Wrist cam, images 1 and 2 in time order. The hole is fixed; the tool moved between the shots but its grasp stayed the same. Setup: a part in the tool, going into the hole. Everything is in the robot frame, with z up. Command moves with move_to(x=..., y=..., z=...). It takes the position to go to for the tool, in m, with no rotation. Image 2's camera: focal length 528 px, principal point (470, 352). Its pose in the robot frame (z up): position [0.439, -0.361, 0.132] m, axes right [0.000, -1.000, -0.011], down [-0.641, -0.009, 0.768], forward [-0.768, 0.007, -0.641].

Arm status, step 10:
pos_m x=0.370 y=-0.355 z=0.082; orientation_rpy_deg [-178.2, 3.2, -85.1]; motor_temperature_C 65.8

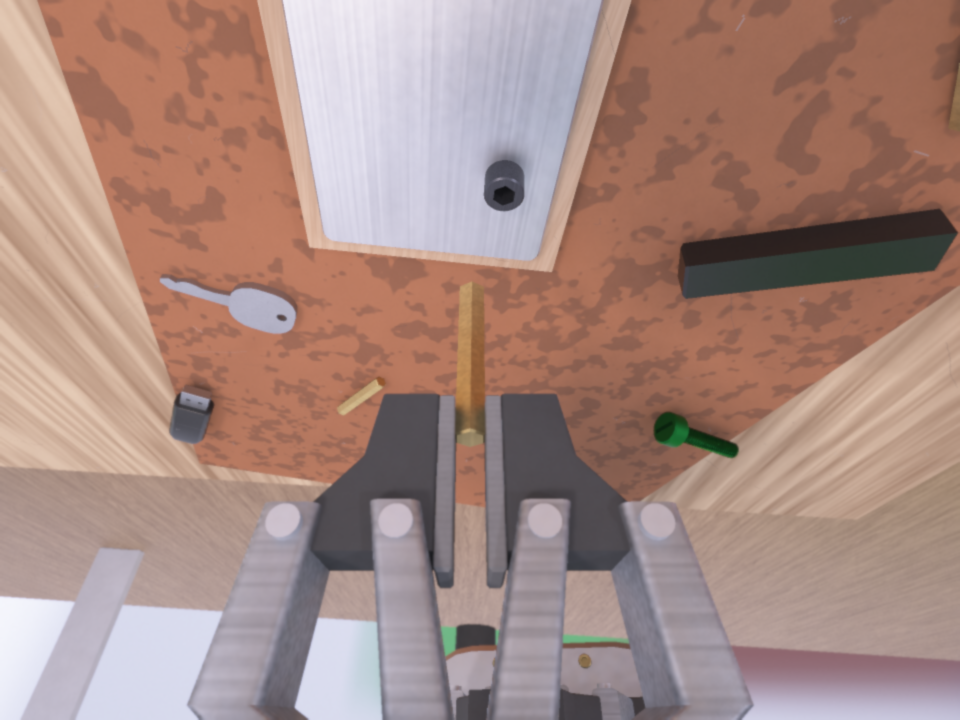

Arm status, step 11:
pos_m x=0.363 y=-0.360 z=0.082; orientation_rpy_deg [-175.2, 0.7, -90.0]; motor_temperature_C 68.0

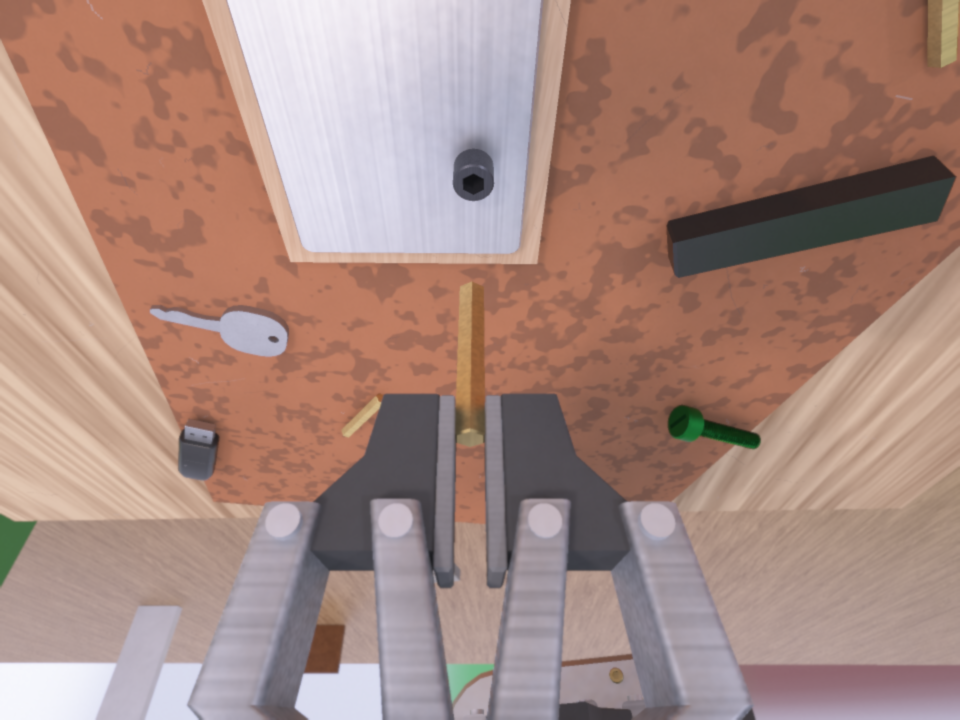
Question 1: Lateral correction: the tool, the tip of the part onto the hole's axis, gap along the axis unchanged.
move_to(x=0.363, y=-0.360, z=0.082)
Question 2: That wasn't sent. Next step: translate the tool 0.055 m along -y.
move_to(x=0.363, y=-0.415, z=0.082)
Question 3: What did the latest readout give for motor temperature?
68.0 C
